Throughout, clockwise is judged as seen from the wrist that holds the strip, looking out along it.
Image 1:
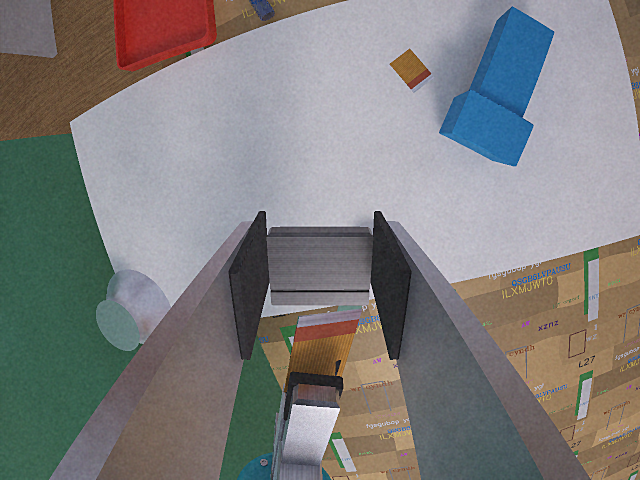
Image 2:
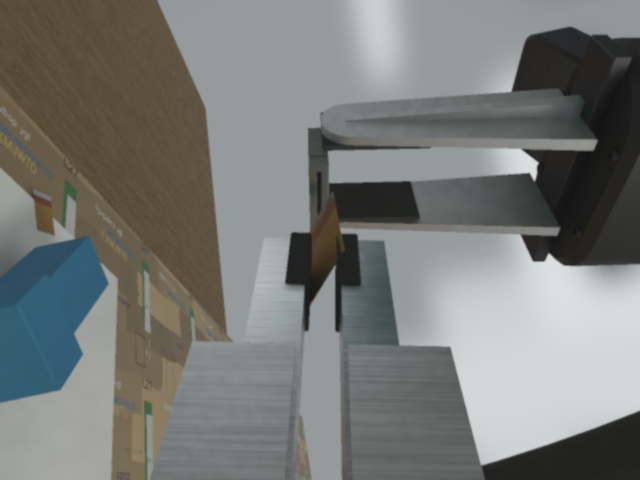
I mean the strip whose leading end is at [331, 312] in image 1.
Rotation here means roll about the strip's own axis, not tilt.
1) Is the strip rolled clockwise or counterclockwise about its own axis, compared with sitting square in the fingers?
clockwise
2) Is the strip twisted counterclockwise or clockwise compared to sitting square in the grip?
clockwise
